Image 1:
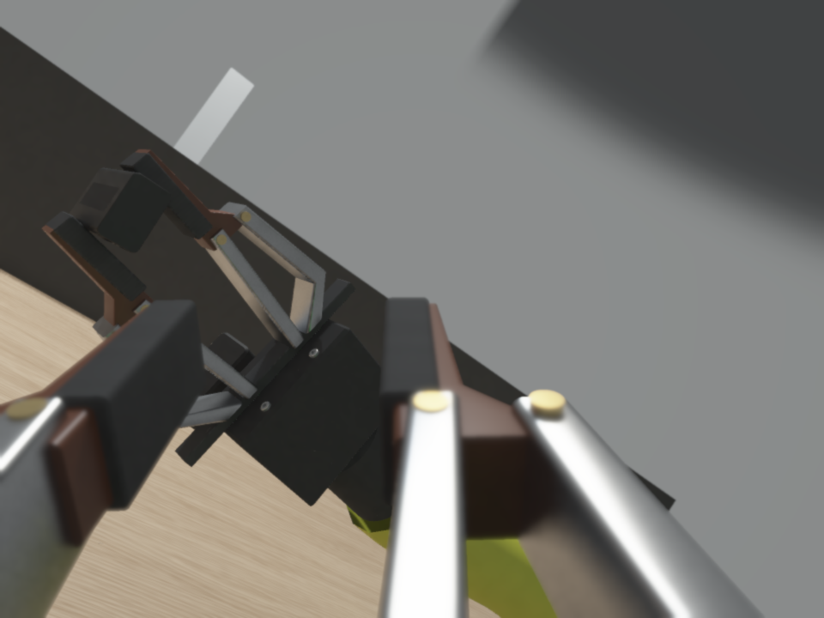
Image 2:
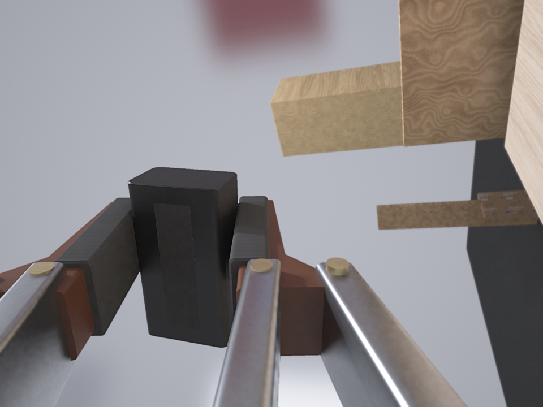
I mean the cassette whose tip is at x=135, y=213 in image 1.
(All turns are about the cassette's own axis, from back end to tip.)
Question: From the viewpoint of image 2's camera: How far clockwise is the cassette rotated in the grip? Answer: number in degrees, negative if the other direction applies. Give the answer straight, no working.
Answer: 15
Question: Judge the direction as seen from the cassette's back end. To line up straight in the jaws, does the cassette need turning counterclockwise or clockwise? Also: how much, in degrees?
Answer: 15° counterclockwise
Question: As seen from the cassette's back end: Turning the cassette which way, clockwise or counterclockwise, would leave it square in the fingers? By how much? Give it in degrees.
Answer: 15° counterclockwise
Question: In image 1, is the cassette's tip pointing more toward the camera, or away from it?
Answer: toward
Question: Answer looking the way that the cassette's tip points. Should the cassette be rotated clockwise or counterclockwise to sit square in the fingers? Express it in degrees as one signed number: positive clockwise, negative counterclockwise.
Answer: -15
